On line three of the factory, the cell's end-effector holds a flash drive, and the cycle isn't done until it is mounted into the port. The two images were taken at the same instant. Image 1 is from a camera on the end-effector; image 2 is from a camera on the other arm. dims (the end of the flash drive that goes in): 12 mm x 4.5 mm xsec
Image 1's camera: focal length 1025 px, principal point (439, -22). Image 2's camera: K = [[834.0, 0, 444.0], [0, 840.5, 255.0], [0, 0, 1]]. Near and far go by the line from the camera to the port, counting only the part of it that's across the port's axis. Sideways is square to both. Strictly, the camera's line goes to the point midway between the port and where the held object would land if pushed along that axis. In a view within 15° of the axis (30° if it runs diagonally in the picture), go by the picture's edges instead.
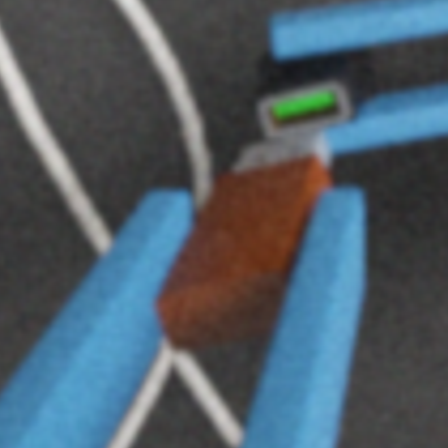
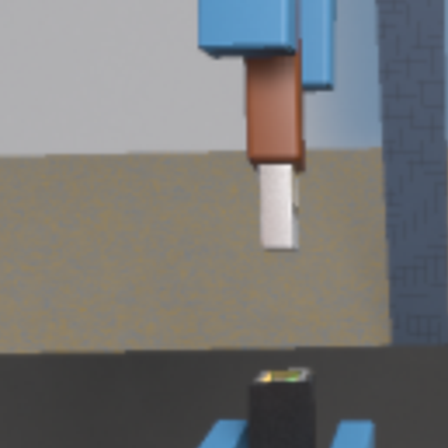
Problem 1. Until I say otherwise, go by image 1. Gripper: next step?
It's lined up and straight, so slide it straight in.

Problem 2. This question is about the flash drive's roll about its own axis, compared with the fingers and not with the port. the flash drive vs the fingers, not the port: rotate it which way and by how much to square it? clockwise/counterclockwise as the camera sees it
clockwise, 14°
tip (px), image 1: (287, 152)
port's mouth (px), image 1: (304, 110)
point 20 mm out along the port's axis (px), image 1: (286, 157)
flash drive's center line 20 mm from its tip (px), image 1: (264, 212)
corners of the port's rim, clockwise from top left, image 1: (264, 106), (336, 88), (344, 115), (273, 132)
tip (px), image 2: (280, 250)
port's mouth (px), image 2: (283, 375)
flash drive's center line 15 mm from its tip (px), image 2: (277, 147)
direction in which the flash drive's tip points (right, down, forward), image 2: [0.04, 1.00, -0.03]
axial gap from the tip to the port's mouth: 18.2 mm
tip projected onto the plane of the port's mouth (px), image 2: (284, 375)
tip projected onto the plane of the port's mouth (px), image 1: (304, 110)
